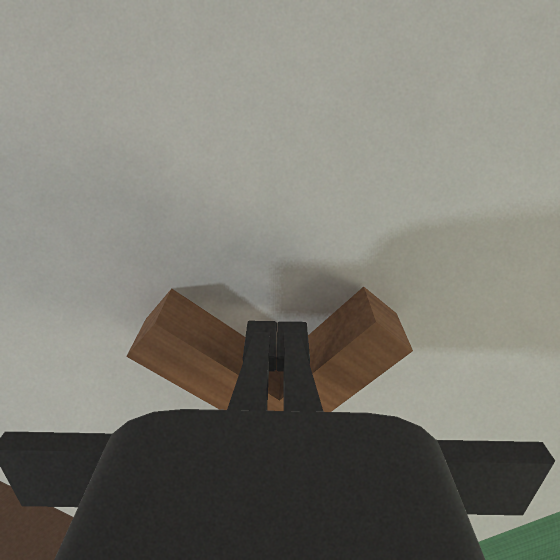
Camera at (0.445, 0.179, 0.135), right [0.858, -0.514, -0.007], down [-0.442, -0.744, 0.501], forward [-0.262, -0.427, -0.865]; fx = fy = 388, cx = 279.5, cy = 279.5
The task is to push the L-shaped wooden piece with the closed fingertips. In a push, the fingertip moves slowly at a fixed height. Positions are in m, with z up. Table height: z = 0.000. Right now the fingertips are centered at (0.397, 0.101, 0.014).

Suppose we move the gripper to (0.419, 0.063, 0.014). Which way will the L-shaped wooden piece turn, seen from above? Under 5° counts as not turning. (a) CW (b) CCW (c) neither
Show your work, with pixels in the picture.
The push goes from (277, 327) to (371, 370).
In the picture, it goes mostly right.
The center of mass is at (272, 364).
The push's line passes above the center of mass.
Pushing right, above the center of mass, turns it clockwise.
Answer: a
